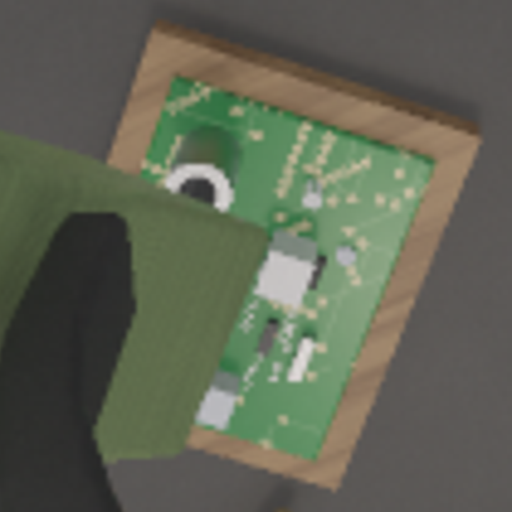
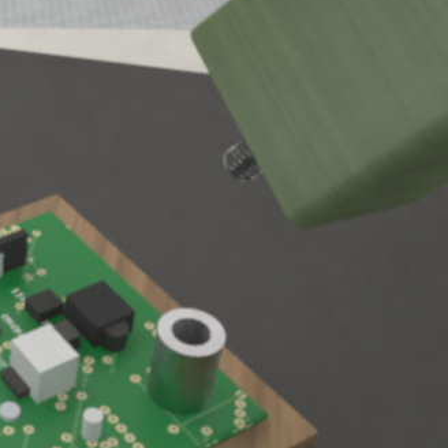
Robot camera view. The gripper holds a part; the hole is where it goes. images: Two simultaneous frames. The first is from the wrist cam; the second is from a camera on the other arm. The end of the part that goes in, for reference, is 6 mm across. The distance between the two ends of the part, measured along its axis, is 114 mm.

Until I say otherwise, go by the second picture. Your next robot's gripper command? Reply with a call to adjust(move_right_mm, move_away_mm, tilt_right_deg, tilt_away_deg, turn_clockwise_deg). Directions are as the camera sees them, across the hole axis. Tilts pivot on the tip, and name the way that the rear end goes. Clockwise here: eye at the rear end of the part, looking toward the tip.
adjust(-1.4, -1.7, -33, 9, 0)

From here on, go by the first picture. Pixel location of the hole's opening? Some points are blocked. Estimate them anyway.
(197, 194)

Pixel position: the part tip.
(148, 302)

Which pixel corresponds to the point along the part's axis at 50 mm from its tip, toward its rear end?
(38, 288)

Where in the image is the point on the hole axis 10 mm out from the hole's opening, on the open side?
(188, 222)

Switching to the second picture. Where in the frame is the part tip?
(237, 166)

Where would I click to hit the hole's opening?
(191, 331)

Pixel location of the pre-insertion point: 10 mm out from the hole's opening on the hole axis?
(200, 290)

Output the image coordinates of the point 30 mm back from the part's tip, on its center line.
(392, 57)

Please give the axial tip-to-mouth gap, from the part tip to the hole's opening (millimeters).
35.6 mm

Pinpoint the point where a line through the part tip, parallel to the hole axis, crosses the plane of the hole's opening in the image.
(200, 327)

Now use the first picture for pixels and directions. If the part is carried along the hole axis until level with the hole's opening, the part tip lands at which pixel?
(185, 190)
